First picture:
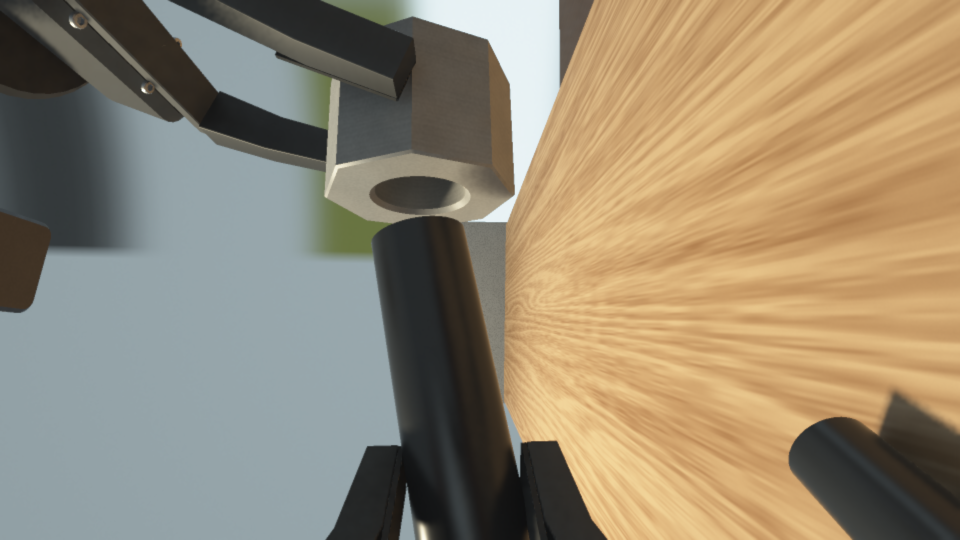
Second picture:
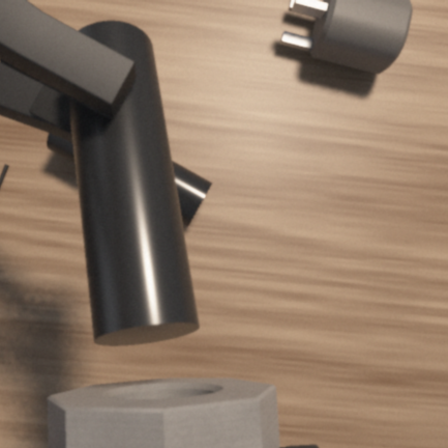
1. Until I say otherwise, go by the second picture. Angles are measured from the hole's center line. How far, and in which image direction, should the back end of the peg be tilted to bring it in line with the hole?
6° to the right

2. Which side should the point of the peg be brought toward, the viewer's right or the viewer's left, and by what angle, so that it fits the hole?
The viewer's left, 6°

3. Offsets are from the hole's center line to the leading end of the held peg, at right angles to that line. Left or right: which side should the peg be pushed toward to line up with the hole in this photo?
right

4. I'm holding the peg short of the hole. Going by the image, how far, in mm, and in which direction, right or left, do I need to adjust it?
3.6 mm, right

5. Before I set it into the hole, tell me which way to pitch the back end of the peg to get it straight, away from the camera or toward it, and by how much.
Toward the camera by 11°
